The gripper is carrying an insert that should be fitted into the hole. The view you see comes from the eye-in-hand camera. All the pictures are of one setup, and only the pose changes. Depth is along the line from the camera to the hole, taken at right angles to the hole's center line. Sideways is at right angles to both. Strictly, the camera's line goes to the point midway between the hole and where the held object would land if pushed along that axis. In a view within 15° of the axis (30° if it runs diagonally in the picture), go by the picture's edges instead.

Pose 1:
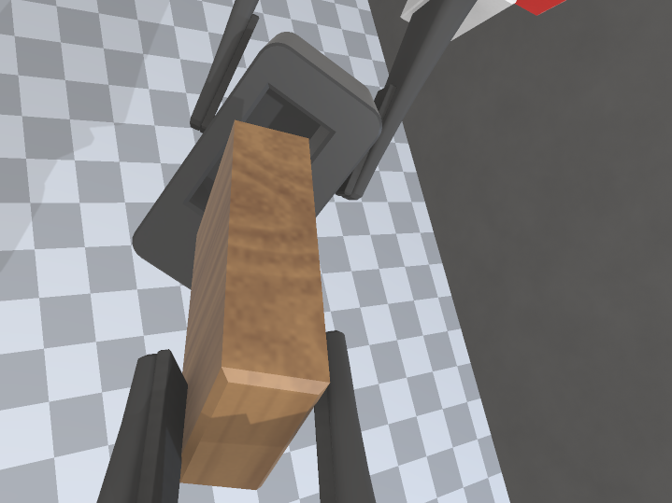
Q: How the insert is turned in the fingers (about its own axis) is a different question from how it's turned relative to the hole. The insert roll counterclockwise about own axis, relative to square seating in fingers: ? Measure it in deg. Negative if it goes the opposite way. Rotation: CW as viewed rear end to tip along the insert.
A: -27.3
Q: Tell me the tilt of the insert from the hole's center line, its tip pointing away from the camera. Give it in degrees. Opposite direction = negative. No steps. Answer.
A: -21.1
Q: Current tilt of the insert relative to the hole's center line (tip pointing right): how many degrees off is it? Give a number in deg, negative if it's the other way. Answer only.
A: -12.8
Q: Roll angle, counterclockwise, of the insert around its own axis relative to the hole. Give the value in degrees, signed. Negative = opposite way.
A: +17.1
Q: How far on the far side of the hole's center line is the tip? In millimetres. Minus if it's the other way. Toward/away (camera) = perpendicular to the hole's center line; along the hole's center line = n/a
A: -3
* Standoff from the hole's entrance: 22 mm

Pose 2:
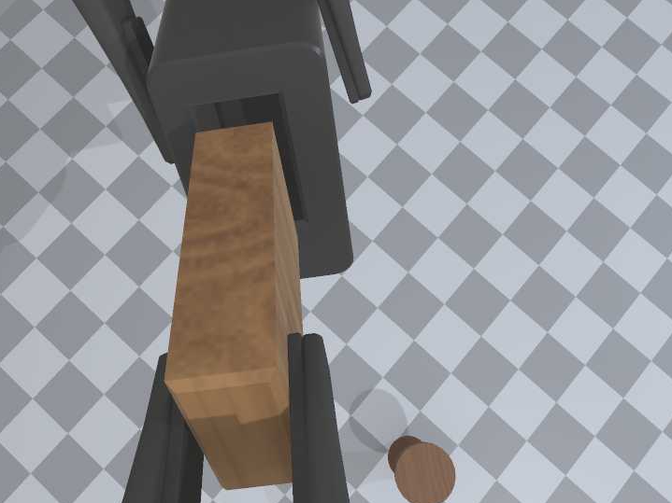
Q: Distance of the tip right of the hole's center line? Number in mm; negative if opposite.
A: 0
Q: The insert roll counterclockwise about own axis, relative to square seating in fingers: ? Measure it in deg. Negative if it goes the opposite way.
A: 0.0
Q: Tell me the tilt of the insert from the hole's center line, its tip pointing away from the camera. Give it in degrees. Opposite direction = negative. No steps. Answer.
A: 0.0
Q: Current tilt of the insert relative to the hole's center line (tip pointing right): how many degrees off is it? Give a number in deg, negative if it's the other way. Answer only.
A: 0.0
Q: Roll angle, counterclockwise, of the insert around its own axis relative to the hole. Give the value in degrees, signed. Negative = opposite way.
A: 0.0
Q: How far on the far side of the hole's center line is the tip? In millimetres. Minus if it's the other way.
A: 0
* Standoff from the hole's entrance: 5 mm

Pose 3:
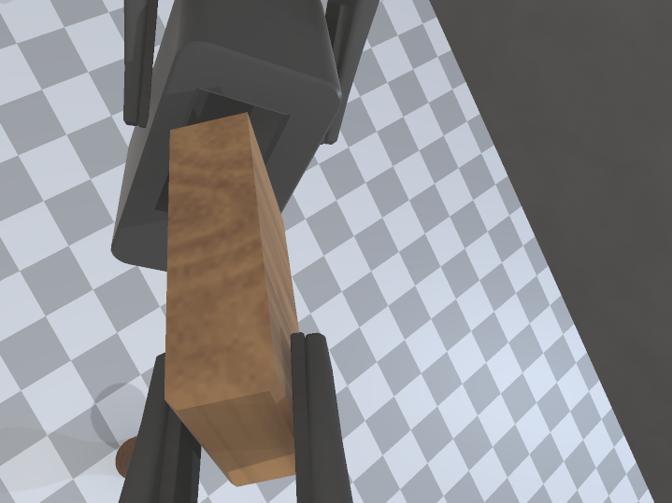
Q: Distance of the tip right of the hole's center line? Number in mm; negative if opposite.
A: +3
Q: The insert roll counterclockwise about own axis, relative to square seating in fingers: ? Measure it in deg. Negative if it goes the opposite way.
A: +2.7
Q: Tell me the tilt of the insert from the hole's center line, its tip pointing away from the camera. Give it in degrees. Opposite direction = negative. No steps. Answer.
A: -2.0
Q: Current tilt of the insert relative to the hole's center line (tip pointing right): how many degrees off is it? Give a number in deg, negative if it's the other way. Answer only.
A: -2.8
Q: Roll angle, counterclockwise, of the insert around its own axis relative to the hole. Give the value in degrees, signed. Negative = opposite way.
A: +34.5
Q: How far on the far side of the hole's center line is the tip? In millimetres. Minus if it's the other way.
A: -4
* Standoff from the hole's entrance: 7 mm

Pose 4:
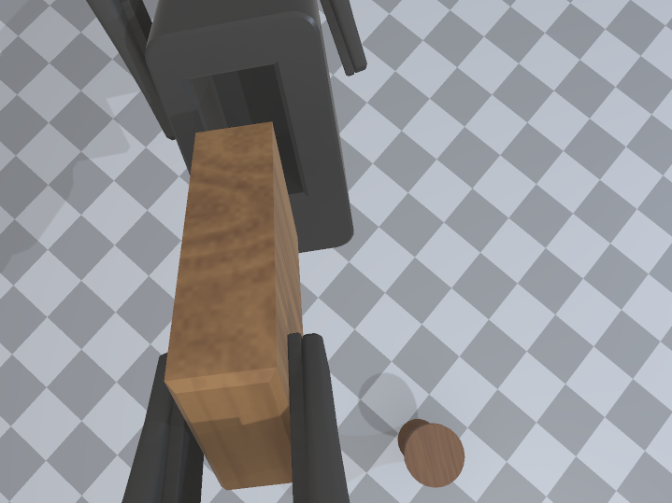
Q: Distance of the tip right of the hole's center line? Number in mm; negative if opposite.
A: 0
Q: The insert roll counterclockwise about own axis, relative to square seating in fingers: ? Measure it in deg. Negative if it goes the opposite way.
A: 0.0
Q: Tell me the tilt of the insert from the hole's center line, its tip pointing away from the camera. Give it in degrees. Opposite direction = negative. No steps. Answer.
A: 0.0
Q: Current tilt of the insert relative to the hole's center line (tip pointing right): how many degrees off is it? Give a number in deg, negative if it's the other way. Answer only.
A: 0.0
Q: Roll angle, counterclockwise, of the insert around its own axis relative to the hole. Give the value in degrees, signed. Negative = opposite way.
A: -1.5
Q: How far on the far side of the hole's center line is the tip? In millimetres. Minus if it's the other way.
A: +2
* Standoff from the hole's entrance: 11 mm
